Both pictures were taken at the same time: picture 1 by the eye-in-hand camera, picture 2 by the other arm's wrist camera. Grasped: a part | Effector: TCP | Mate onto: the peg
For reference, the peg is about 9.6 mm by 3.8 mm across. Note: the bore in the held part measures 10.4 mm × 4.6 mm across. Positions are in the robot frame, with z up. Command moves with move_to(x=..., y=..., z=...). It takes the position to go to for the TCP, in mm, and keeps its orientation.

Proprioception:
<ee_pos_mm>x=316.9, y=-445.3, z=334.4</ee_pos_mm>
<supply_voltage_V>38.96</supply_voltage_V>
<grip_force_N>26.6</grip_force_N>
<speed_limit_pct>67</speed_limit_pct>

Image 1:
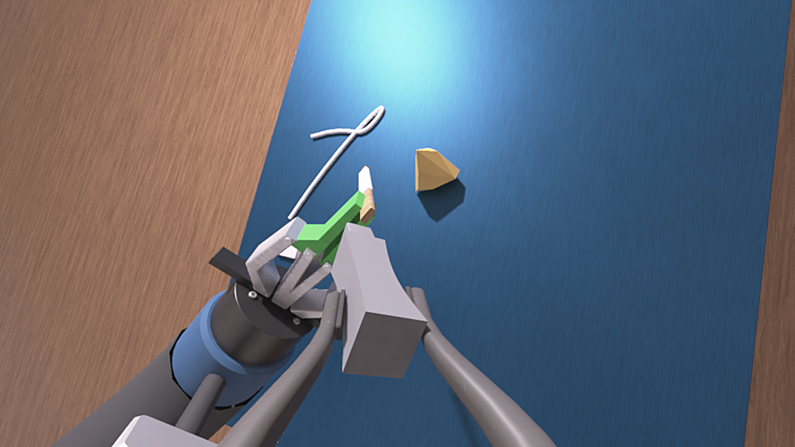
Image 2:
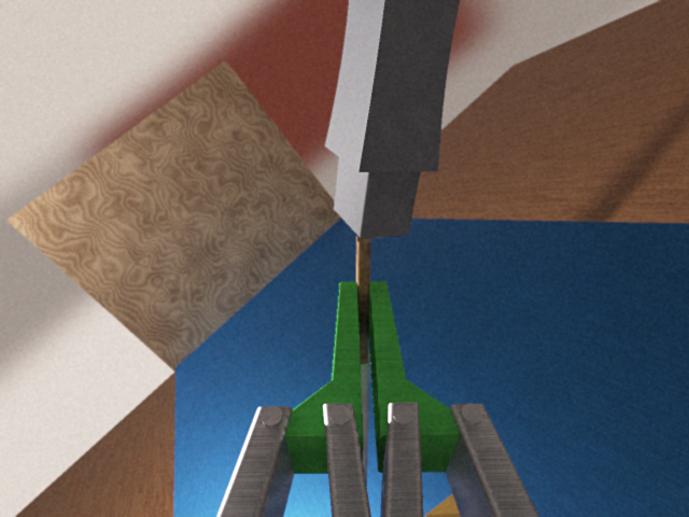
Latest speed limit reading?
67%
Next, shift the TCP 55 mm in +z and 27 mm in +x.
move_to(x=343.9, y=-445.3, z=389.4)
